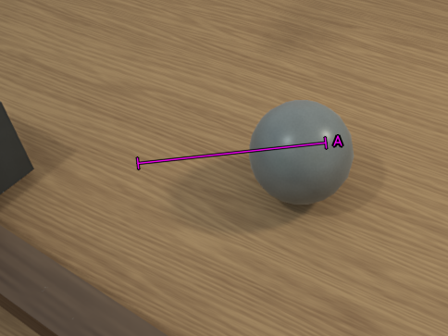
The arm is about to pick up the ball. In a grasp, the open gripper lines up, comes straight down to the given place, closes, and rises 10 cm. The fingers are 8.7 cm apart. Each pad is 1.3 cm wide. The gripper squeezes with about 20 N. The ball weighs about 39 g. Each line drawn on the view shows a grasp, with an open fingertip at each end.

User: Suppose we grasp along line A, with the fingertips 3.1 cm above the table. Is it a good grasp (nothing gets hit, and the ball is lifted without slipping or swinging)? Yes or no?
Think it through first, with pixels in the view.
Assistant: Open fingertips: (137, 163) and (325, 142)
Way in: a finger hits the ball at (328, 115).
Answer: No
